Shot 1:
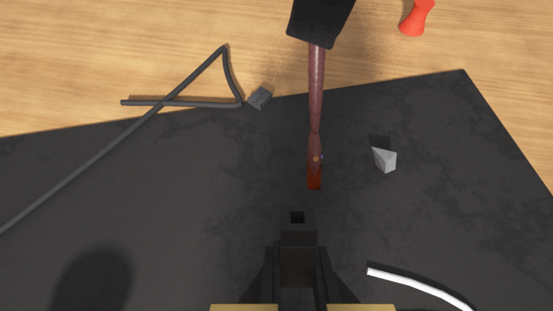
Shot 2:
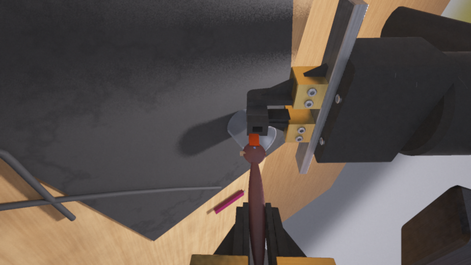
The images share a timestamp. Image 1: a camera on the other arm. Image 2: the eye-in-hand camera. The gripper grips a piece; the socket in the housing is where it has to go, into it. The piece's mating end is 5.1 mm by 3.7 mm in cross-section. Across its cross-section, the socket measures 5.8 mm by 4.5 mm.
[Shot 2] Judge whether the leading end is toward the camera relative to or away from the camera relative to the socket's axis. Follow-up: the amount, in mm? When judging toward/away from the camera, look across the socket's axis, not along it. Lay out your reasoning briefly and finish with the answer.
Shot 2: leading end at (253, 135), socket at (257, 129)
Shot 1: leading end at (313, 185), socket at (297, 217)
Let g be the gap along the axis, d the offset away from shot 2's camera, and s the offset to the right in shot 2
s ≈ -2.4 mm
In shot 2 it looks 3.4 mm out along the axis: 0.71 g + 0.71 d + 0.01 s = 3.4
In shot 1 it looks 4.4 mm across the axis (right is positive): -0.98 d + 0.18 s = 4.4
Solving: g = 9.8 mm, d = -4.9 mm
Answer: toward, 4.9 mm
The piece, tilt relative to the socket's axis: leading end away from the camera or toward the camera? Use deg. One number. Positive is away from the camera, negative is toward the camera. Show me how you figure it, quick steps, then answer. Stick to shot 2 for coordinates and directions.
If it were straight, the piece would be seen about 46° from end-on
It's seen about 49° from end-on
Its tail end leans 49 - 46 = 3° away from the camera, so its leading end points toward the camera
Answer: -3
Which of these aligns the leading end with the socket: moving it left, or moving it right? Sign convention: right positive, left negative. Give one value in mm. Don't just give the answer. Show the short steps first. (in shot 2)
Leading end at (253, 135), socket at (257, 129)
Gap along the axis ≈ 9.7 mm
Pushed straight in, it lands at (253, 123)
Its miss has a component of 4.2 px left
Scale that way ≈ 1.76 px/mm
Offset = 4.2 / 1.76 = 2.4 mm
Answer: 2.4
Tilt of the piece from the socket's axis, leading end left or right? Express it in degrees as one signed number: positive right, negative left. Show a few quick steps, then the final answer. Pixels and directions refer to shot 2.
Leading end at (253, 135)
50 mm back along its center line: (257, 233)
If it were straight, that would be at (257, 231)
The difference has a component of 0.2 px right
At about 2.62 px/mm, that's 0.2 / 2.62 = 0.1 mm
Its tail end leans asin(0.1 / 50) = 0° that way
Answer: 0
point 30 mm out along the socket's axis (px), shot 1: (301, 124)
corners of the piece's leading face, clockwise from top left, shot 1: (307, 181), (319, 181), (320, 190), (307, 189)
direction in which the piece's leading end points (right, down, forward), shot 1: [0.04, 0.90, 0.43]
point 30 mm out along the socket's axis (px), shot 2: (260, 172)
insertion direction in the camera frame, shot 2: [0.03, -0.71, 0.70]
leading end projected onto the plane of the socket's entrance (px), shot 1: (311, 211)
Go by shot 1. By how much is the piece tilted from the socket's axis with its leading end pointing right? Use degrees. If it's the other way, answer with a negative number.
2
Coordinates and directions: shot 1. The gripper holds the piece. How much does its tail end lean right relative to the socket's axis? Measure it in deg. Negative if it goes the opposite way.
-2
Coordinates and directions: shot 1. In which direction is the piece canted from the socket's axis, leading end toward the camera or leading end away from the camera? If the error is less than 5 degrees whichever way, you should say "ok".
ok
